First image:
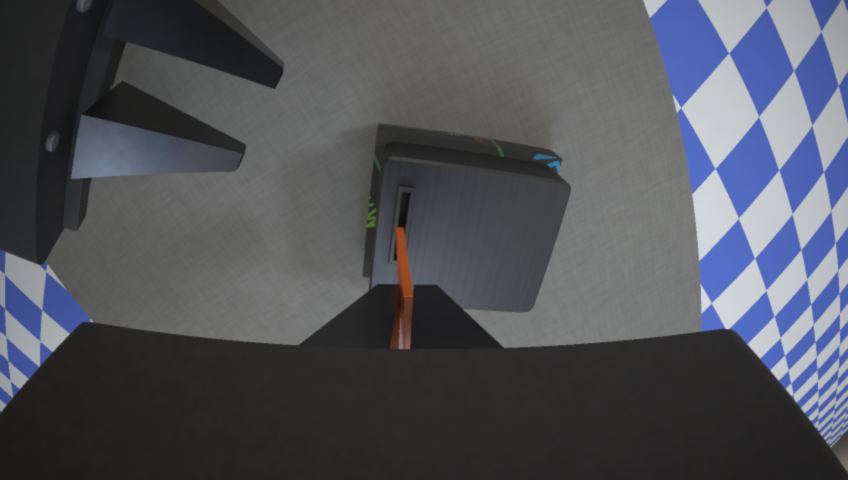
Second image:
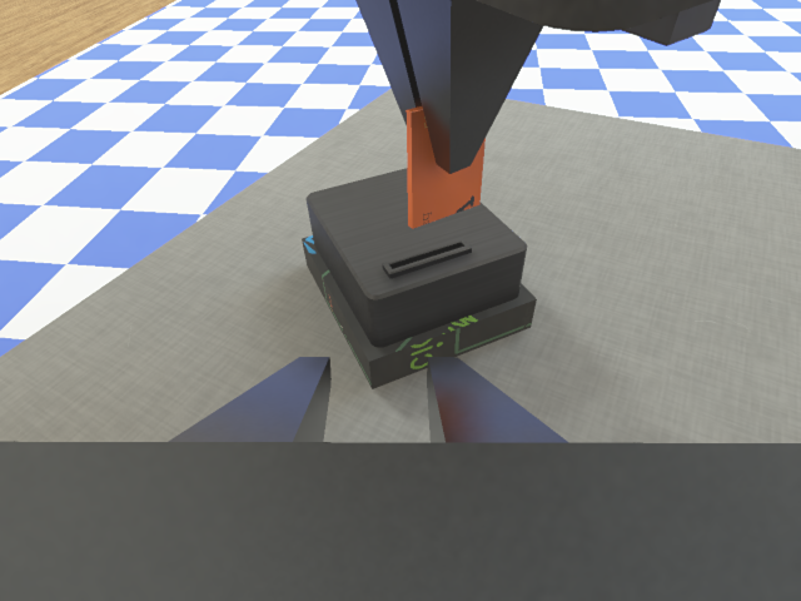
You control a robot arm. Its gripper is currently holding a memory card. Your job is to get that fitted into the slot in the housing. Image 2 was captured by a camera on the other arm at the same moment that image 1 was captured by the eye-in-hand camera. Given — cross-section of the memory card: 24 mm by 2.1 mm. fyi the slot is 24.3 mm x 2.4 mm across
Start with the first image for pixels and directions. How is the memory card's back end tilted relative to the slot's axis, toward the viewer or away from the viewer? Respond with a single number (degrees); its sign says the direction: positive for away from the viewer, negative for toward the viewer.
3
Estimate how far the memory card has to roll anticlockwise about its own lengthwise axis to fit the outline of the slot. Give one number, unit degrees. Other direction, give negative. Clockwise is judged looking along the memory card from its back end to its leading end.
-8
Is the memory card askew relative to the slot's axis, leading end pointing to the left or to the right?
Left
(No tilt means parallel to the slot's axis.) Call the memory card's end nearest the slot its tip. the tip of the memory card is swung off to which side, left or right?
left
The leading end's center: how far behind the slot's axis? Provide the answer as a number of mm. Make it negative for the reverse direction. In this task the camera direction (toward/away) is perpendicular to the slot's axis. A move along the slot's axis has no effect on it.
5.6
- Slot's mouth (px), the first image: [401, 228]
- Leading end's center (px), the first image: [400, 262]
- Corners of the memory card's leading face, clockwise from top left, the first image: [396, 227], [403, 226], [404, 293], [397, 294]
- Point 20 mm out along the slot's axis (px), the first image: [401, 259]
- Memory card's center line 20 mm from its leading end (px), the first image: [405, 304]
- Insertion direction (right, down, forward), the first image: [-0.06, -0.46, 0.89]
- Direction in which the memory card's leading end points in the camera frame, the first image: [-0.11, -0.50, 0.86]
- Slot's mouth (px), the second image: [427, 254]
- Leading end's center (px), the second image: [445, 215]
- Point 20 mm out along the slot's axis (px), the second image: [428, 196]
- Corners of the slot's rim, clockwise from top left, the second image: [389, 263], [461, 241], [465, 245], [392, 268]
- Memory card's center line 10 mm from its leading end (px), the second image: [446, 183]
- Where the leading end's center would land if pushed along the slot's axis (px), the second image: [443, 248]
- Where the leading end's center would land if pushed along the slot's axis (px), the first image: [400, 243]
